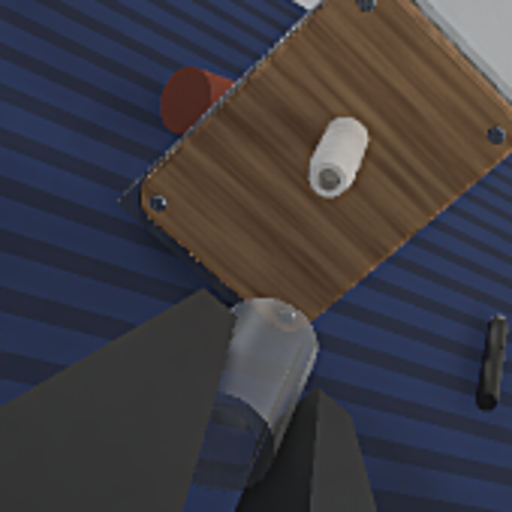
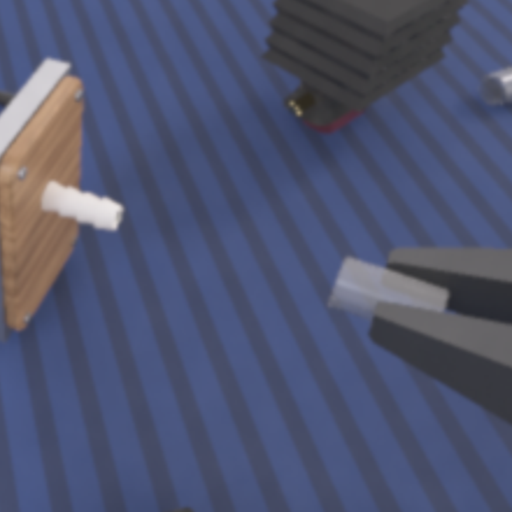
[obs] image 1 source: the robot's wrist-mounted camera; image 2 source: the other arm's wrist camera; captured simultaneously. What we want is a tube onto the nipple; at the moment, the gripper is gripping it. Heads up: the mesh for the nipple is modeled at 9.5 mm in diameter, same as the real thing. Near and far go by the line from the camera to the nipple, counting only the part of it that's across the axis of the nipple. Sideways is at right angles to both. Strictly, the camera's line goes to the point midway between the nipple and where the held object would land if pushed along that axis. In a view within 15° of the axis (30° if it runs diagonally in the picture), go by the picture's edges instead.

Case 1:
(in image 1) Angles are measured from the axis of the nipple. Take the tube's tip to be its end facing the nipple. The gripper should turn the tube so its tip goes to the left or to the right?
So the tip goes to the left.

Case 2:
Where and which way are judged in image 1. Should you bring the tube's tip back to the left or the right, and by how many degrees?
The left, 2°

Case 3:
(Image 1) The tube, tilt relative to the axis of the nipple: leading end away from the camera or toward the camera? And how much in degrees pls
Away, 2°

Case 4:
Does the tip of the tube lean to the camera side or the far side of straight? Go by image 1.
It leans to the far side, by 2°.

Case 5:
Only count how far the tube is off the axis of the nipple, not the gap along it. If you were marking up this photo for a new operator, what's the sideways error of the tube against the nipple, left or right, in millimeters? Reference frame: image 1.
Right, 1.5 mm

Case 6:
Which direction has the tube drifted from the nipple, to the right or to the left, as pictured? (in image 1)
It has drifted to the right.

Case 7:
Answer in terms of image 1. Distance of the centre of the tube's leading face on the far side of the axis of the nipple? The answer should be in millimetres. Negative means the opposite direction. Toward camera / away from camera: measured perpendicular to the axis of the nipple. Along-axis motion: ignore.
-2.8

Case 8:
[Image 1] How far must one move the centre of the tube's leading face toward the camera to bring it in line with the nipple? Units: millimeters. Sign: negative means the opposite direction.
-2.8
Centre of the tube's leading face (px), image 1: (268, 341)
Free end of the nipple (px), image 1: (328, 180)
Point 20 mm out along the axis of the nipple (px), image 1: (309, 223)
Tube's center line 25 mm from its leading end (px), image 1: (218, 439)
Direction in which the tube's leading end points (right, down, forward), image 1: [0.07, -0.37, 0.93]
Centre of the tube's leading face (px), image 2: (336, 280)
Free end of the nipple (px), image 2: (117, 218)
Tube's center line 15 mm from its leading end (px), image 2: (394, 300)
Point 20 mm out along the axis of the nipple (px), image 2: (180, 238)
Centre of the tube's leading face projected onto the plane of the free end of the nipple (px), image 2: (118, 210)
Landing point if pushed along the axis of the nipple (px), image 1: (340, 171)
